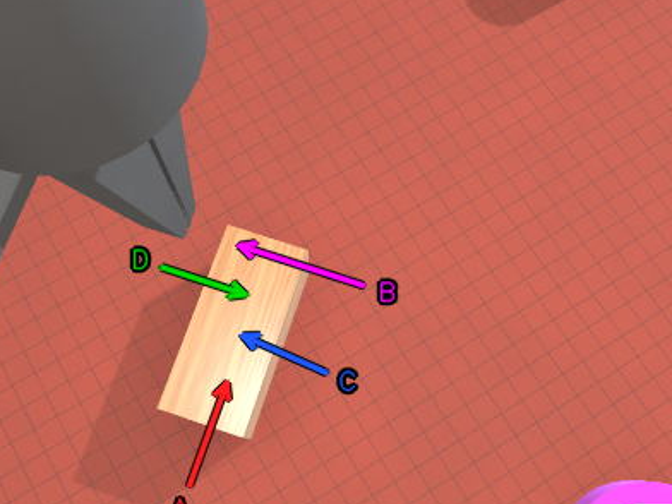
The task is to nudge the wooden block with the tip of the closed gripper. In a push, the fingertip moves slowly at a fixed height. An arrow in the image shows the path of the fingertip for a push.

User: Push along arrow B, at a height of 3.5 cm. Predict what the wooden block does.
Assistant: It slides, and turns counterclockwise by about 35° (seen from above).

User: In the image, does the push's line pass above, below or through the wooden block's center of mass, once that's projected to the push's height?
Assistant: Above it

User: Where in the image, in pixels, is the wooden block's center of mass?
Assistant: (239, 334)

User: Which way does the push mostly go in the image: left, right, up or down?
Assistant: left

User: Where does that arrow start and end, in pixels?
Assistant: From (362, 285) to (239, 245)
